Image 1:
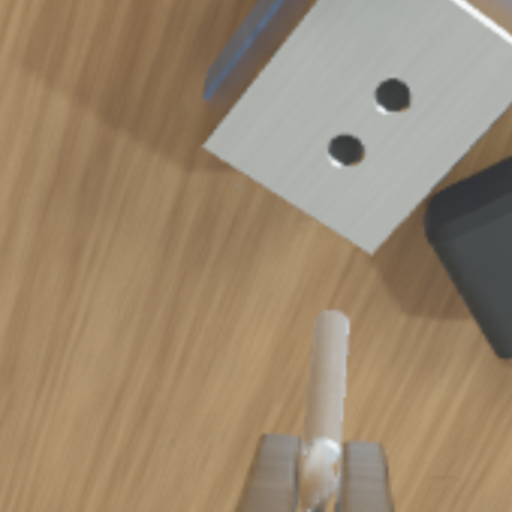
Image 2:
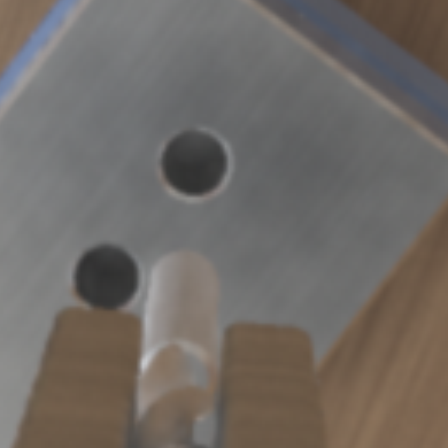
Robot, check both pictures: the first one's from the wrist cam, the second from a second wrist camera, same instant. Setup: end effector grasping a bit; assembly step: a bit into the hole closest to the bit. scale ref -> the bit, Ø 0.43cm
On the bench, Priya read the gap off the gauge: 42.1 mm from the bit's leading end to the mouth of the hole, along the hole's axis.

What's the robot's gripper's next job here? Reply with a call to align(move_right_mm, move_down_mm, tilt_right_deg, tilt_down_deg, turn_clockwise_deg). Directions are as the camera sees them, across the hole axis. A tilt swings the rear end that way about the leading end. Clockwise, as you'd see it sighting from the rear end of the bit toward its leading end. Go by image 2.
align(0.0, -0.1, 0, 0, 0)
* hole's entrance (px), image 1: [345, 151]
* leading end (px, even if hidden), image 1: [332, 321]
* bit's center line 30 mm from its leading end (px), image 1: [317, 490]
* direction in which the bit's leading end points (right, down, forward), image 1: [0.03, -0.59, 0.81]
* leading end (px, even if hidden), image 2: [184, 282]
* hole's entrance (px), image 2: [194, 164]
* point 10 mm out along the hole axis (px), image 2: [192, 187]
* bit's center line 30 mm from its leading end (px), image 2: [175, 407]
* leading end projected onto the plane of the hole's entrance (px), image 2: [194, 164]
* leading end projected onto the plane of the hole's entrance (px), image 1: [345, 150]
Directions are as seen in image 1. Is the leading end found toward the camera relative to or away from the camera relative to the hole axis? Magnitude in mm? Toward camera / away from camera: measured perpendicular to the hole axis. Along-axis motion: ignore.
toward, 0.1 mm
